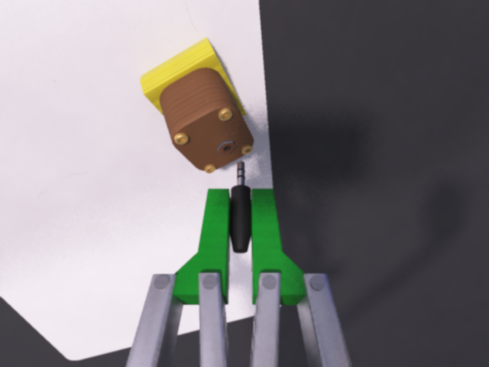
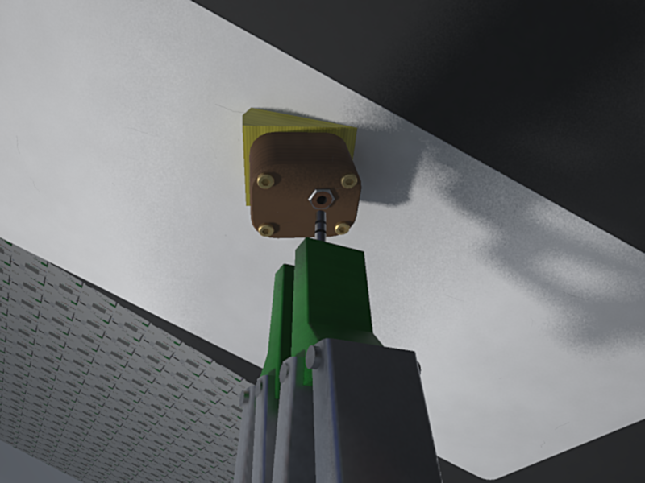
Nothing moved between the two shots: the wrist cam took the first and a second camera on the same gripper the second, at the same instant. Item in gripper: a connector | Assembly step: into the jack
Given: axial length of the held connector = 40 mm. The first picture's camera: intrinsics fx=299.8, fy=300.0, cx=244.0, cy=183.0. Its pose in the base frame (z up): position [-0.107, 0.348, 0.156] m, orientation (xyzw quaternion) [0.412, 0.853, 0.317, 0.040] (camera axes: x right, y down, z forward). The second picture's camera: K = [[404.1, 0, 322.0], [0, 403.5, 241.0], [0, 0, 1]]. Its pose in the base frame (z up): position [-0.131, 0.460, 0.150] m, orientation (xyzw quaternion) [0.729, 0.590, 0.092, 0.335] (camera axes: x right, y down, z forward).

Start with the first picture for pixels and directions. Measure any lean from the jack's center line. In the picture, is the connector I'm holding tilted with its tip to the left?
No

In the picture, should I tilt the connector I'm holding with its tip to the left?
Yes

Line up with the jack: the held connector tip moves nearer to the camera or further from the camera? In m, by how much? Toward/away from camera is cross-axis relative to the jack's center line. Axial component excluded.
0.0029 m further
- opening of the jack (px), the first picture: [227, 148]
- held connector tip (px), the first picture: [241, 162]
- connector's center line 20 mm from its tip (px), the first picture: [240, 202]
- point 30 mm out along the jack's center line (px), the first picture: [249, 200]
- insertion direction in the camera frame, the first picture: [-0.35, -0.80, 0.50]
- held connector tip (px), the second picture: [320, 212]
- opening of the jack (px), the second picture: [321, 200]
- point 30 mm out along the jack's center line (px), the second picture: [335, 255]
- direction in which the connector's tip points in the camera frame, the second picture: [0.00, -0.85, 0.52]
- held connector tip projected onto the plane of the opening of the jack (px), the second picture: [315, 191]
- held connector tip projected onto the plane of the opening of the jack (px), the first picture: [231, 142]
